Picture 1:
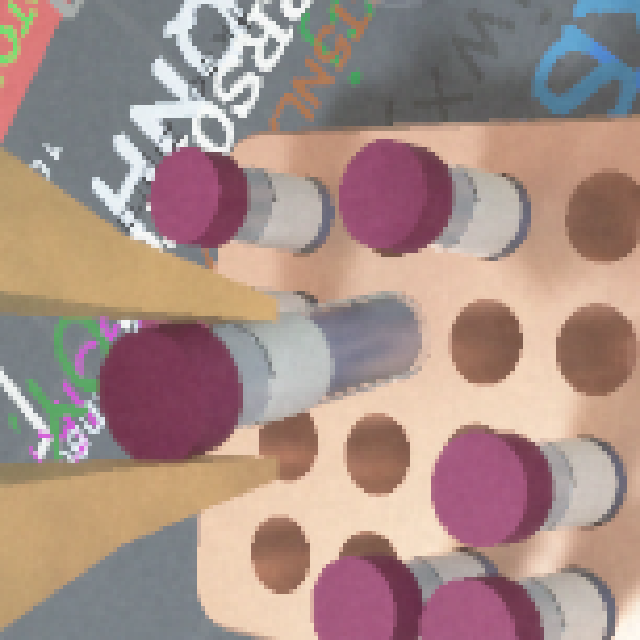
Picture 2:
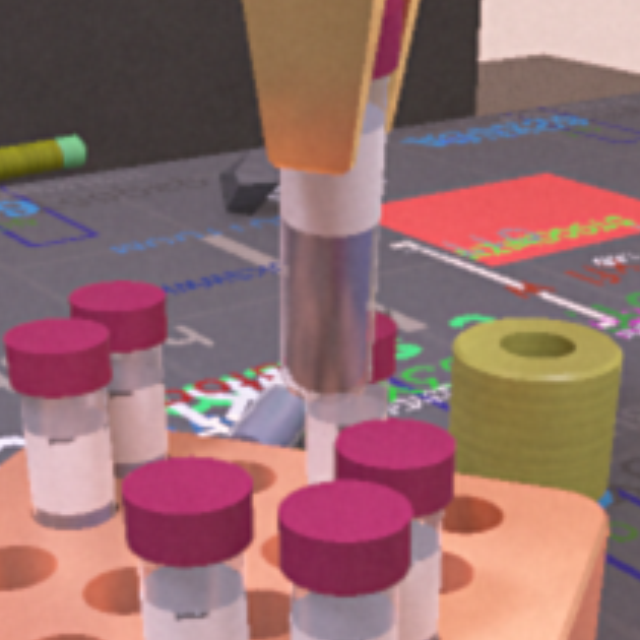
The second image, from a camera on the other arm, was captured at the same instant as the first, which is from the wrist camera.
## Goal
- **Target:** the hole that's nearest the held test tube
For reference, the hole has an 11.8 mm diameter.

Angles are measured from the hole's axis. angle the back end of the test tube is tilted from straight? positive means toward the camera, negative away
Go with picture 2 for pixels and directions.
+11.2°
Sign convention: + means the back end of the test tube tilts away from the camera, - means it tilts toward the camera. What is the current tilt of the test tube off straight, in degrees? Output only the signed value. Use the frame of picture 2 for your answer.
-11.2
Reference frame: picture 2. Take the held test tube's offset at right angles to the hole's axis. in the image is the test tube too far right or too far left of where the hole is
too far right
